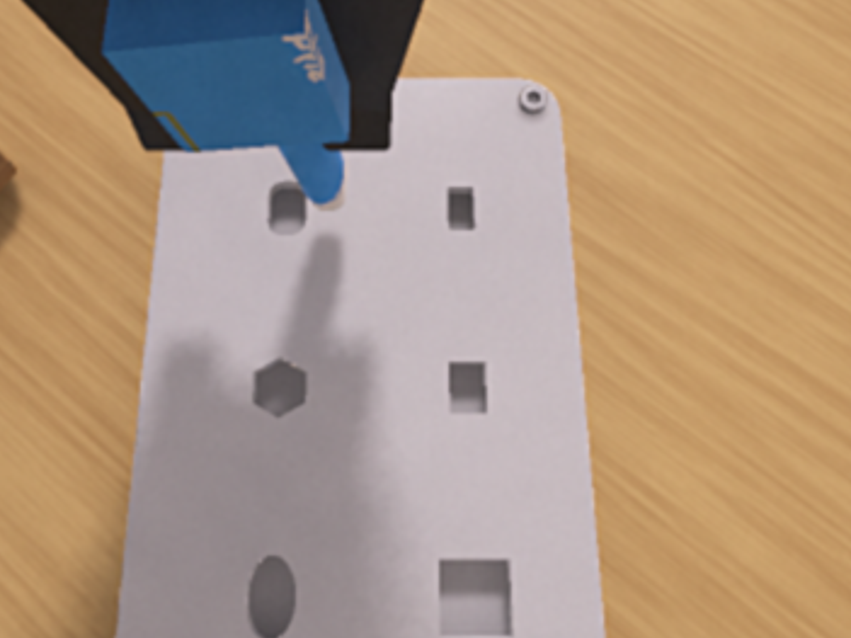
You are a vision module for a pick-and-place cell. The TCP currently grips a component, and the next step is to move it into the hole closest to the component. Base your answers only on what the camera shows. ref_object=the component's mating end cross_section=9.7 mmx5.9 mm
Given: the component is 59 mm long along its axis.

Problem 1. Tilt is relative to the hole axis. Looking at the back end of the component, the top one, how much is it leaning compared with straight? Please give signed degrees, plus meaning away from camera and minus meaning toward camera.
+3°
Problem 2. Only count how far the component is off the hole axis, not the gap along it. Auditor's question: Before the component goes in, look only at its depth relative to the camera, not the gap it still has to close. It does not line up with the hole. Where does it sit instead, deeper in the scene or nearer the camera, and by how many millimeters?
Nearer the camera, 2.1 mm
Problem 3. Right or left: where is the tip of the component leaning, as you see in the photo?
right
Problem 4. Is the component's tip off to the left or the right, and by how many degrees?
The right, 9°
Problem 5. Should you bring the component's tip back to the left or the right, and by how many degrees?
The left, 9°
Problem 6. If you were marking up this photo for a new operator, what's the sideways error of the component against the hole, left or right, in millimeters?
Right, 8.5 mm
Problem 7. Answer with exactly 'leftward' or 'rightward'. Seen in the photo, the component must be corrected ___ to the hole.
leftward
